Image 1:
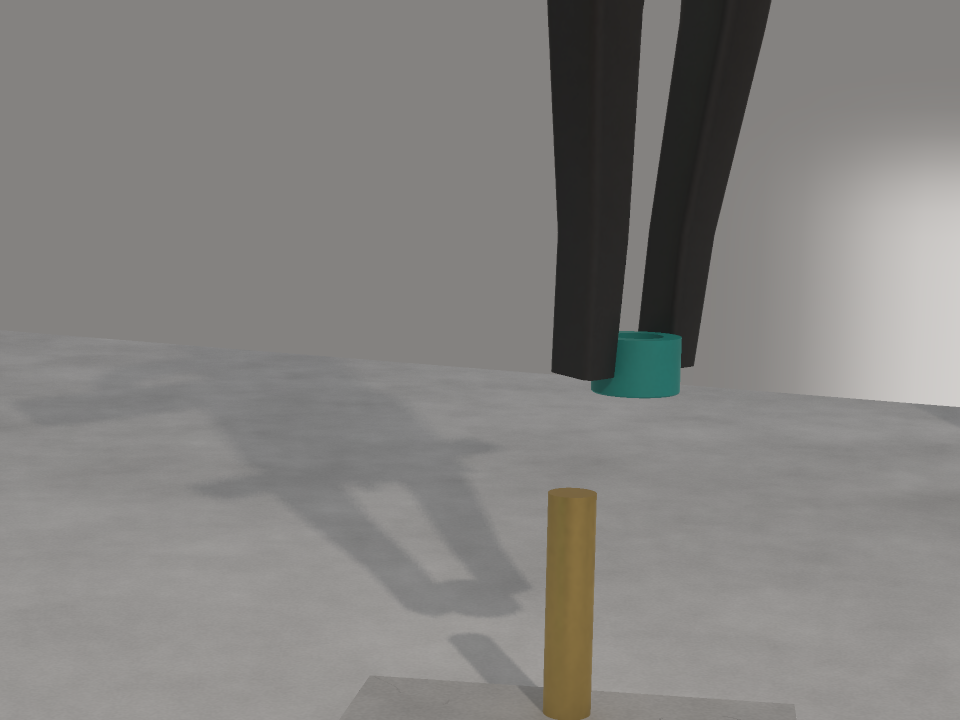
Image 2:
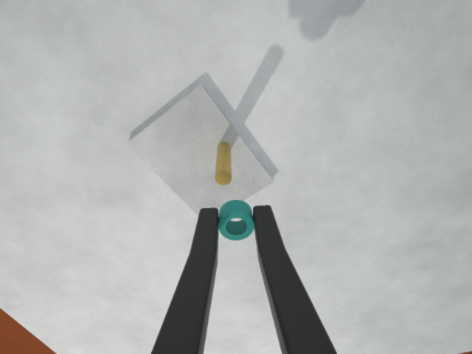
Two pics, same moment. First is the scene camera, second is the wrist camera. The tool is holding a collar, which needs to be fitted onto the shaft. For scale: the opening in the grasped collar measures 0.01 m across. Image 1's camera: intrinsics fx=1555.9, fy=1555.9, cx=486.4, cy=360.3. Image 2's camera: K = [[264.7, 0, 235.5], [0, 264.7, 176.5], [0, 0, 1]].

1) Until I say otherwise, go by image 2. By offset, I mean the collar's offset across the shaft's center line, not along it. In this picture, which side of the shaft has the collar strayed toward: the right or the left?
It has strayed toward the right.
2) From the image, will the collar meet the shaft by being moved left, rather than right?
Yes
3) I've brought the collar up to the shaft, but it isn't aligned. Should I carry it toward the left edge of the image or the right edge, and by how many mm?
The left edge, 6.3 mm
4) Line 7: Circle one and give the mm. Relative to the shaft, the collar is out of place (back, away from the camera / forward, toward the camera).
Back, away from the camera, 9.2 mm
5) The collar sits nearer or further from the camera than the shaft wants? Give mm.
Further, 9.2 mm.
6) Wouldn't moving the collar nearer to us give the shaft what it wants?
Yes
